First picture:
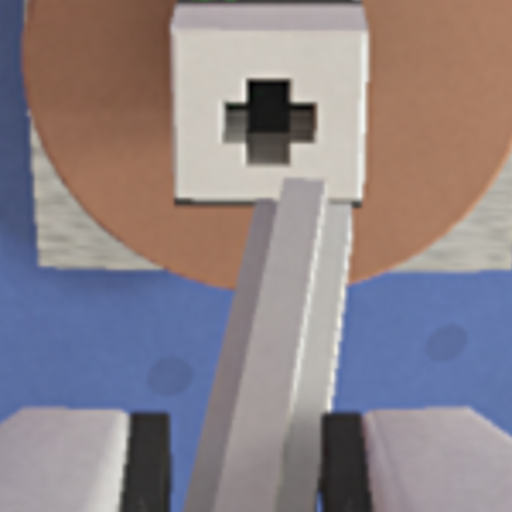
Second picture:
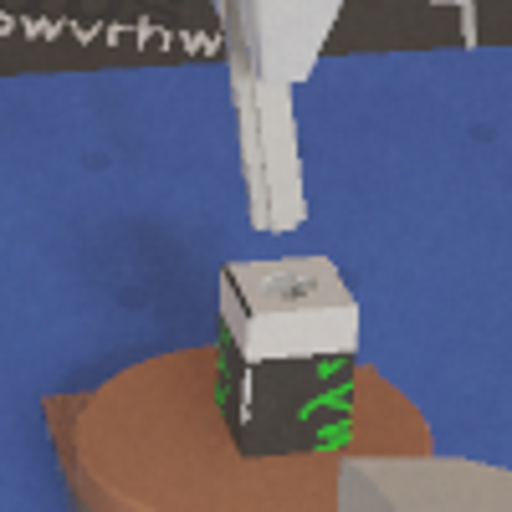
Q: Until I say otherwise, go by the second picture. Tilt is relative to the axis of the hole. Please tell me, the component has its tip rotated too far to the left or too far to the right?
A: Too far to the right.

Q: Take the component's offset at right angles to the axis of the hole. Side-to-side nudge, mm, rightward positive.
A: 2 mm

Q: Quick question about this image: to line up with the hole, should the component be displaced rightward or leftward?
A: It should be displaced rightward.

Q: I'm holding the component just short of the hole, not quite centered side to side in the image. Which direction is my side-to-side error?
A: Leftward.

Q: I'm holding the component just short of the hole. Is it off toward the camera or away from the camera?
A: It's off toward the camera.

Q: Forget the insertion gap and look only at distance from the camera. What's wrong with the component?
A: Too close to the camera.

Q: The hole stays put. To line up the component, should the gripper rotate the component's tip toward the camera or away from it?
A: Rotate the tip 4° away from the camera.
